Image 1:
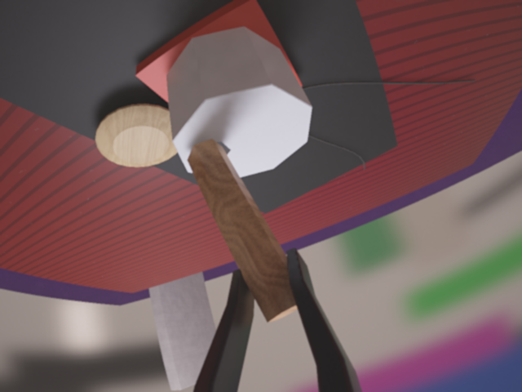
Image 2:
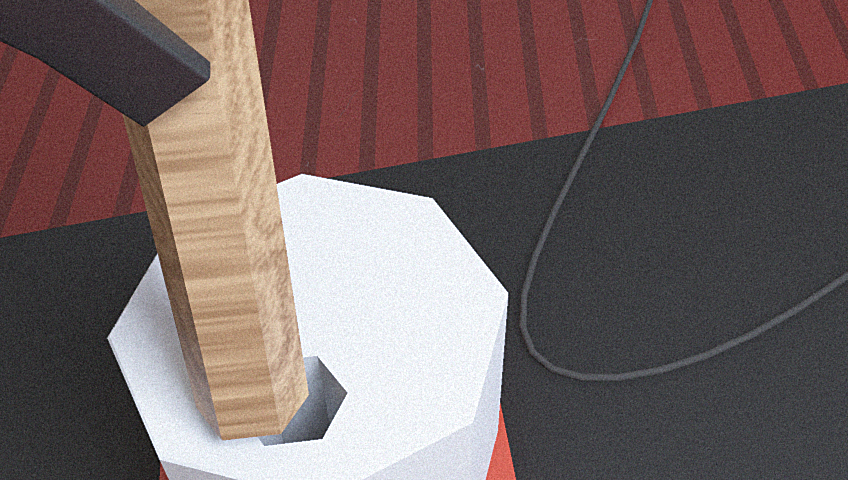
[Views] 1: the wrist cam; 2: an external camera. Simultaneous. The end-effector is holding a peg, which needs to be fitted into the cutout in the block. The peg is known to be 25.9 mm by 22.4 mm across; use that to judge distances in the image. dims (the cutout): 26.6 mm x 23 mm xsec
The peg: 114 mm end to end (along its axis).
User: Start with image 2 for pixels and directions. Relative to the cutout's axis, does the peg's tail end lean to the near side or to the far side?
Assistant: Far side
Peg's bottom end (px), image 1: (204, 153)
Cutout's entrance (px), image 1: (212, 153)
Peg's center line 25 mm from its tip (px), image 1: (218, 180)
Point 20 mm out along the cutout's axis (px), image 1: (218, 177)
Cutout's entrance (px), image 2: (291, 399)
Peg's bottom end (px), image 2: (252, 401)
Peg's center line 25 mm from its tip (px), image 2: (236, 318)
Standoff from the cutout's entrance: 3.7 mm
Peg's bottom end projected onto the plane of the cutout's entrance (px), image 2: (255, 409)
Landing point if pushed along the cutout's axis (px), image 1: (204, 149)
